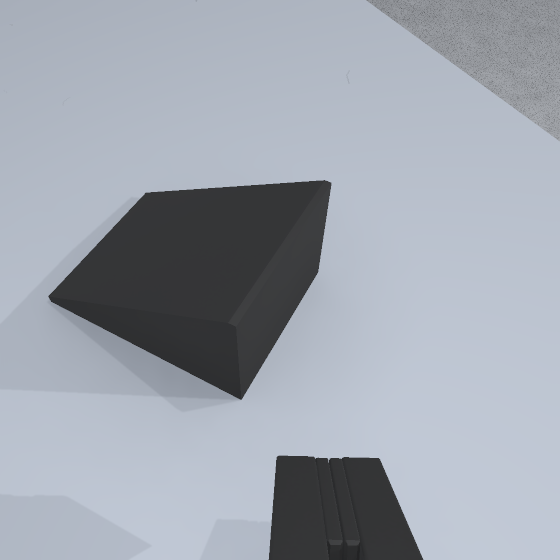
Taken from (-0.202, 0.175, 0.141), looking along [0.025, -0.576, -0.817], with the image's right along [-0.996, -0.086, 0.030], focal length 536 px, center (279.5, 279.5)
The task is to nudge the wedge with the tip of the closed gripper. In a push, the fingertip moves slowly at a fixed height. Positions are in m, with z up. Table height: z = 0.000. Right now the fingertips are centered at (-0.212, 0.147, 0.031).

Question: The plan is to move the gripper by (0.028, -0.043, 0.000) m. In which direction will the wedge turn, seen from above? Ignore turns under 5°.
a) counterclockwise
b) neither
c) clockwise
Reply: c

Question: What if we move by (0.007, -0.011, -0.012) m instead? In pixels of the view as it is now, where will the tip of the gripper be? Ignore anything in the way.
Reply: (292, 452)

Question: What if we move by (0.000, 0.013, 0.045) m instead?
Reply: (361, 510)

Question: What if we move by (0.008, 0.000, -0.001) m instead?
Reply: (288, 489)
